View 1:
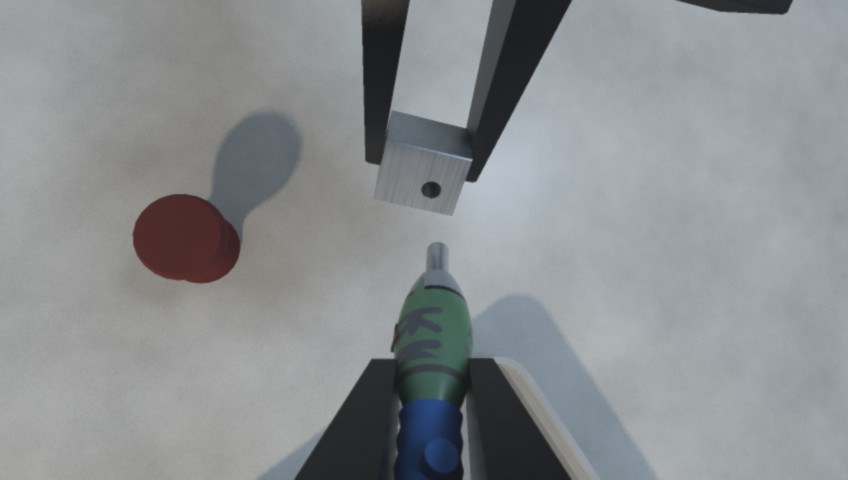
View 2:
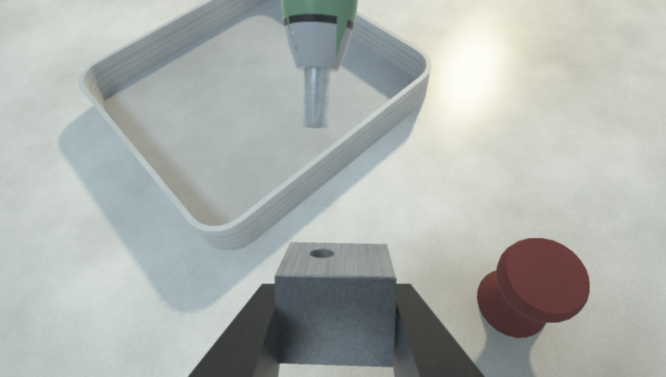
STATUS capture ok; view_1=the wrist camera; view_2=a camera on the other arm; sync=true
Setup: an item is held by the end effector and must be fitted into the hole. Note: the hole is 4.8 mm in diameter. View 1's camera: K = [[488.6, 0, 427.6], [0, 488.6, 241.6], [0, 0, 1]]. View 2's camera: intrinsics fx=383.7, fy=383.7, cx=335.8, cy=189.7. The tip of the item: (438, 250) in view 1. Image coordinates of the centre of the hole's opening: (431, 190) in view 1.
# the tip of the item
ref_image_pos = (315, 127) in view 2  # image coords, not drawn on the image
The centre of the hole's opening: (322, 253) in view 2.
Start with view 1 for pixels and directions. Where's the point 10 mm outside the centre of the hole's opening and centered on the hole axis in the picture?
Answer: (431, 214)
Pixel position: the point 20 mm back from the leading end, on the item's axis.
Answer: (434, 325)
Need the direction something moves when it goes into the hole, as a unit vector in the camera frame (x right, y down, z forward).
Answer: [0.01, -0.62, 0.78]
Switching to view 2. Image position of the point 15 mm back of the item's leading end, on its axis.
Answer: (318, 36)
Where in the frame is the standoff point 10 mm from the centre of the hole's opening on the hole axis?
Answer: (322, 201)
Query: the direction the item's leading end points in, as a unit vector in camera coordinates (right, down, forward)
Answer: [-0.04, 0.98, 0.19]
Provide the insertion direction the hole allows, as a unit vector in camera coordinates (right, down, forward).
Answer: [-0.01, 0.98, 0.20]
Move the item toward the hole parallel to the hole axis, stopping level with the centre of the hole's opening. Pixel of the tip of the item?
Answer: (315, 255)
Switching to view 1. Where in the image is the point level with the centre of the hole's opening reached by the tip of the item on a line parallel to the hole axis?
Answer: (436, 187)
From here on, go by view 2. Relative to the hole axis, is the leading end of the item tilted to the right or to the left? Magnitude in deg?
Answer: 2° left
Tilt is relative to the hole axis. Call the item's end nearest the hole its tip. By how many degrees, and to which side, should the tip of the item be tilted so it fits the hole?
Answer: 2° to the right
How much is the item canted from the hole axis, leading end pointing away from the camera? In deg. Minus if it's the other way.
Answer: -1
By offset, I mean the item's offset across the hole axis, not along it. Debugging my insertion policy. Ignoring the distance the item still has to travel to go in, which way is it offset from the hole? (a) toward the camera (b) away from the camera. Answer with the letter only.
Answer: a
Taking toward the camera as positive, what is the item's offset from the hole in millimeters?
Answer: 0.9 mm
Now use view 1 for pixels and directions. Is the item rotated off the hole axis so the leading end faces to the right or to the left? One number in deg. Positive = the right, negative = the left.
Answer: 2
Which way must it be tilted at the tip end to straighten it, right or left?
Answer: left
